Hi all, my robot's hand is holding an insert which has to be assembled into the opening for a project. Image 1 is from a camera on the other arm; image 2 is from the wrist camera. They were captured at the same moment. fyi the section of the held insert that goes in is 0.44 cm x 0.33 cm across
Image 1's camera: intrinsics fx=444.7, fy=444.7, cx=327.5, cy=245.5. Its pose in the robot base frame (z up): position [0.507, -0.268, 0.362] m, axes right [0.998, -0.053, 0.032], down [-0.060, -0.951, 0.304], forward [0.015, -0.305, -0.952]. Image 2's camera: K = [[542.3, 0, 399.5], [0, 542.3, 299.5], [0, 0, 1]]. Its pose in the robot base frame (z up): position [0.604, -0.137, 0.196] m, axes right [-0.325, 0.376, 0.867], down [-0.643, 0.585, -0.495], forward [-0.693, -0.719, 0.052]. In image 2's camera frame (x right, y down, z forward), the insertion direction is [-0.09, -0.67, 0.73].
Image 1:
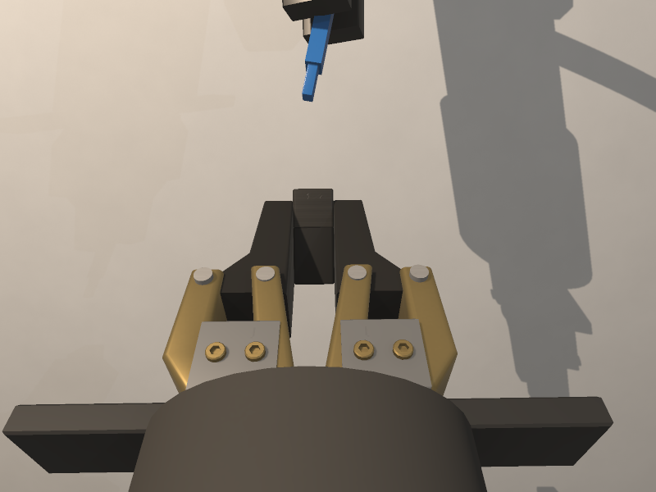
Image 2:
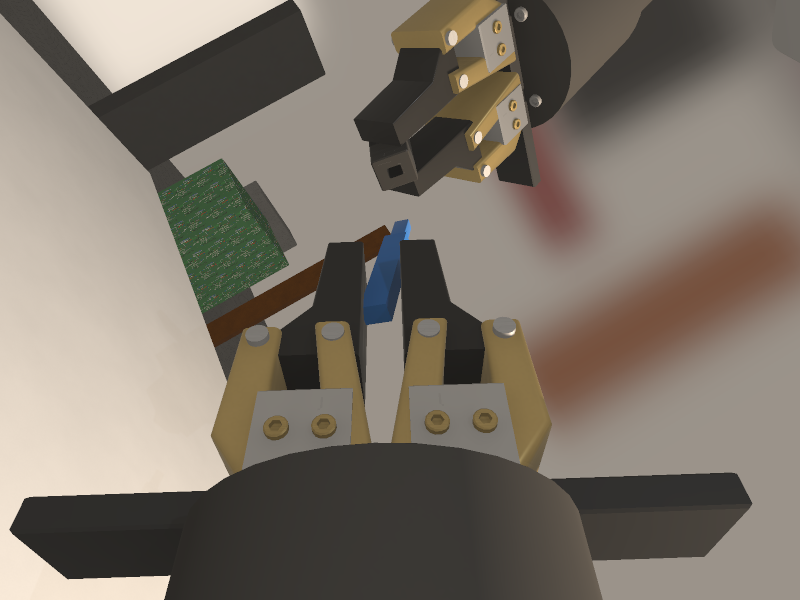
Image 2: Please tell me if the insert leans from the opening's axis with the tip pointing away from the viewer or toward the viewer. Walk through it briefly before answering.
Tip at (403, 224)
30 mm back along its center line: (386, 279)
If it were straight, that would be at (413, 291)
The difference has a component of 13.6 px toward the viewer
At about 2.94 px/mm, that's 13.6 / 2.94 = 4.6 mm
Its tail end leans asin(4.6 / 30) = 9° that way, so its tip points away from the viewer
So: Away
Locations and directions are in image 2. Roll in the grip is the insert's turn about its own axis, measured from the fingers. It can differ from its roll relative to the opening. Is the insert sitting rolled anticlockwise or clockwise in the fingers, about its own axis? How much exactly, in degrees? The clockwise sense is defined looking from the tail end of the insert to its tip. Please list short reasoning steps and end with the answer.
Across its tip, its midline runs from (396, 226) to (410, 223)
Square in the fingers, that would run from (395, 224) to (410, 225)
So it's rolled about 15° anticlockwise
So: 15° anticlockwise
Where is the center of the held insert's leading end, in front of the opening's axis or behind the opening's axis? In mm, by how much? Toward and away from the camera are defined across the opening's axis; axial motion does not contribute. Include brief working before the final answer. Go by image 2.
Image 2: tip at (403, 224), opening at (395, 171)
Image 1: tip at (307, 97), opening at (313, 190)
Let g be the gap along the axis, d the offset away from image 2's camera, and s the offset to the right in image 2
s ≈ -0.2 mm
In image 2 it looks 15.7 mm out along the axis: 0.49 g + 0.87 d = 15.7
In image 1 it looks 28.7 mm out along the axis: 0.99 g - 0.02 d + 0.11 s = 28.7
Solving: g = 29.0 mm, d = 1.7 mm
So: 1.7 mm behind
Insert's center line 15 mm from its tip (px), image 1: (316, 54)
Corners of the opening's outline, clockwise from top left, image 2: (386, 169), (400, 164), (403, 173), (389, 178)
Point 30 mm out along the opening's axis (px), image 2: (403, 222)
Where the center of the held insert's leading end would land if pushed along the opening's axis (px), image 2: (395, 175)
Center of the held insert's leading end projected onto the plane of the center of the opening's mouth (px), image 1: (308, 191)
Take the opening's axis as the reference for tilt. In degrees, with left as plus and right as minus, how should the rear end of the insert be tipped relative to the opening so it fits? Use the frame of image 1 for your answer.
+11°
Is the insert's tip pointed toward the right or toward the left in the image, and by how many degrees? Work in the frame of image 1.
Toward the left, 11°
